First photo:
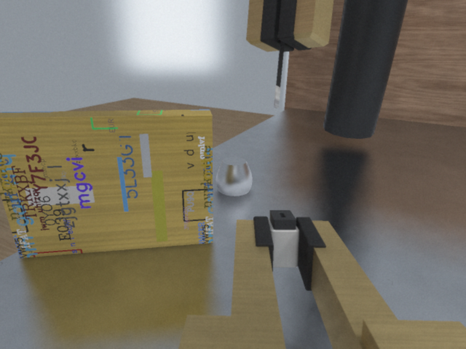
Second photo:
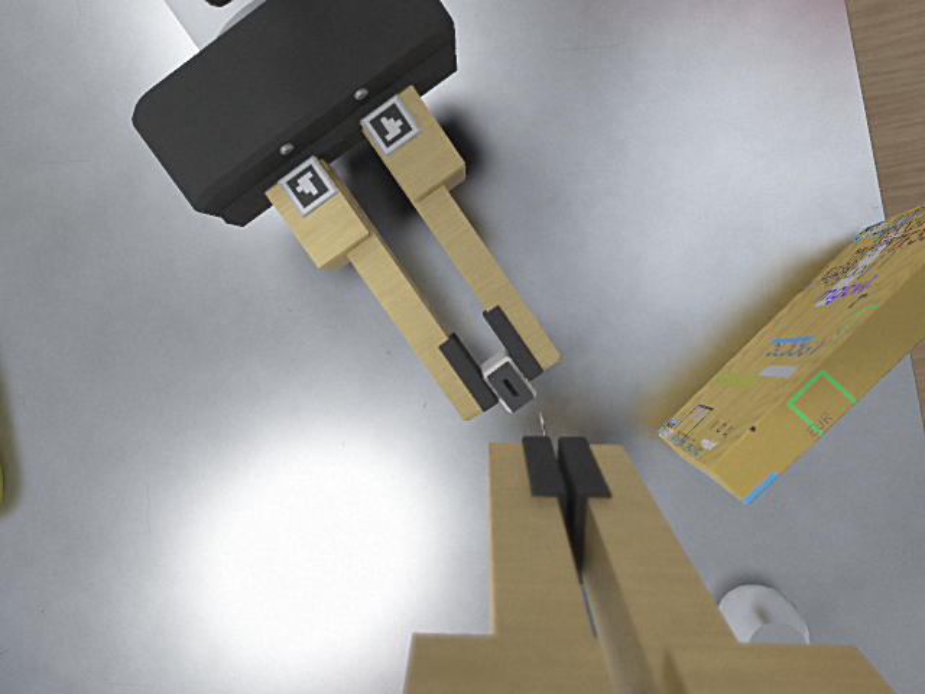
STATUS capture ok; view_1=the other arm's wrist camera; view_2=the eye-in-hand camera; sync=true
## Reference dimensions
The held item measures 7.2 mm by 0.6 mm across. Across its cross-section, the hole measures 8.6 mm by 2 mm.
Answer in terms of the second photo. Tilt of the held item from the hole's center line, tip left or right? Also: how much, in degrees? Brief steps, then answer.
Tip at (542, 423)
10 mm back along its center line: (545, 434)
If it were straight, that would be at (547, 433)
The difference has a component of 1.7 px left
At about 3.37 px/mm, that's 1.7 / 3.37 = 0.5 mm
Its tail end leans asin(0.5 / 10) = 3° that way, so its tip points right
Answer: right, 3°
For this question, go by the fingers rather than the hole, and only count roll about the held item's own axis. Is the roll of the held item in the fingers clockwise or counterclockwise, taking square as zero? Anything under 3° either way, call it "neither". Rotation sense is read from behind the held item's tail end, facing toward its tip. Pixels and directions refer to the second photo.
counterclockwise
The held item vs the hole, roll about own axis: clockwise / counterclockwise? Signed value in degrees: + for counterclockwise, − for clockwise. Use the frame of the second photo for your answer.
-22
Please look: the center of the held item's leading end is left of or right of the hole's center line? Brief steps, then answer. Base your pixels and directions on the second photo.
Tip at (542, 423), hole at (511, 388)
Gap along the axis ≈ 53.6 mm
Pushed straight in, it lands at (522, 384)
Its miss has a component of 10.9 px right
Scale that way ≈ 2.52 px/mm
Offset = 10.9 / 2.52 = 4.3 mm
Answer: right
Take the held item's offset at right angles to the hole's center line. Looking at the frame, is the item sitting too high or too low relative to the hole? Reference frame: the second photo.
Too high
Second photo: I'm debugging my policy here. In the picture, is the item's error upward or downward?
Upward
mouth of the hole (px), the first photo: (282, 214)
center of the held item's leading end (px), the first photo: (276, 107)
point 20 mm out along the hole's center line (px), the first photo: (283, 176)
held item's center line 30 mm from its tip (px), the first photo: (282, 43)
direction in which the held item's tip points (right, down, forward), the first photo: [-0.08, 0.99, 0.15]
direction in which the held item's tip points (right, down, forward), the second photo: [0.03, -0.22, 0.98]
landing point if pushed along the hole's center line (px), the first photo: (273, 213)
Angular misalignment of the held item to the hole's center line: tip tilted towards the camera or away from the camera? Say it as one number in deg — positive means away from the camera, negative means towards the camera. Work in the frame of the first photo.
-2
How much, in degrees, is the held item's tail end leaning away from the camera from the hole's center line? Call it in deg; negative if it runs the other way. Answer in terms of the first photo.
2
